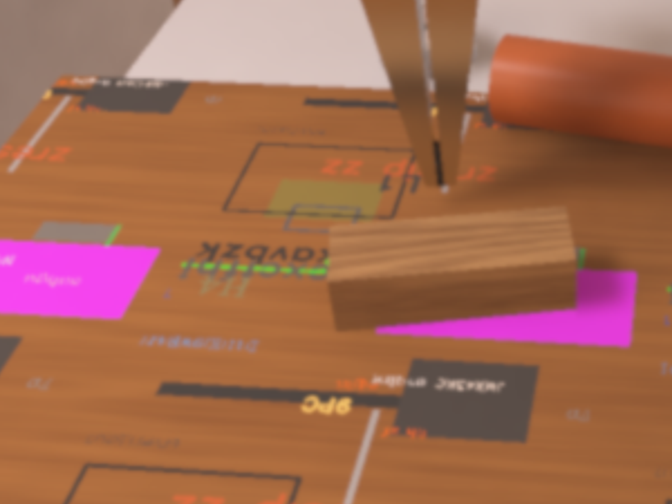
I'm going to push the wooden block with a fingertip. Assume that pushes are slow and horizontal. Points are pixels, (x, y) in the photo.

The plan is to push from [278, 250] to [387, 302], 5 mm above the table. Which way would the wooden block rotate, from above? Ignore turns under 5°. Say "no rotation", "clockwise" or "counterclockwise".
counterclockwise
